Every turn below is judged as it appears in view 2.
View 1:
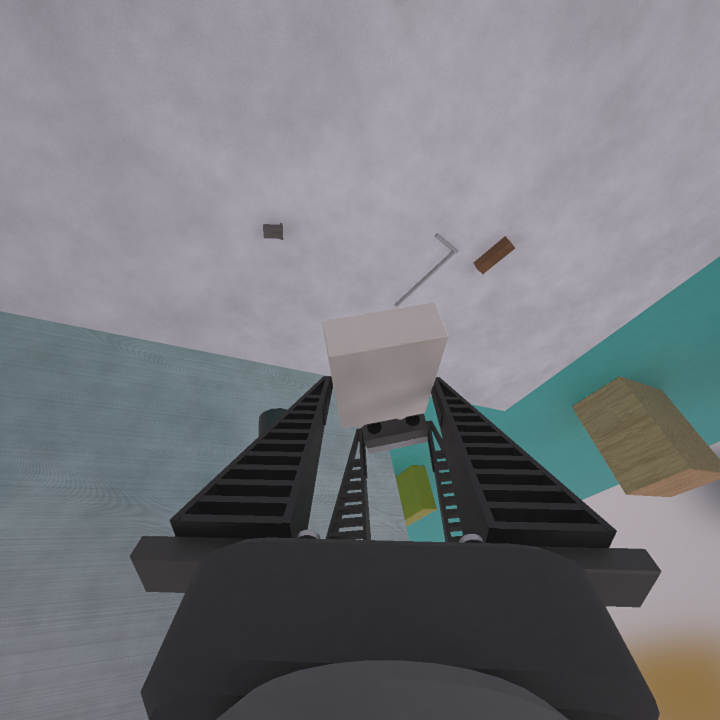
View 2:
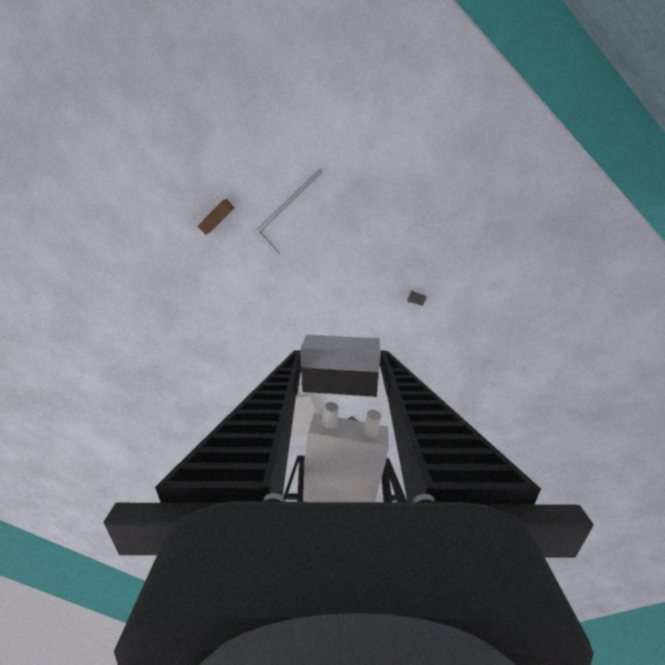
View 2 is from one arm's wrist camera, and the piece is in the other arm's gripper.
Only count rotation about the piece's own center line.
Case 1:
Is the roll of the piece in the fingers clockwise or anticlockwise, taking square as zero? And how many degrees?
clockwise, 12°
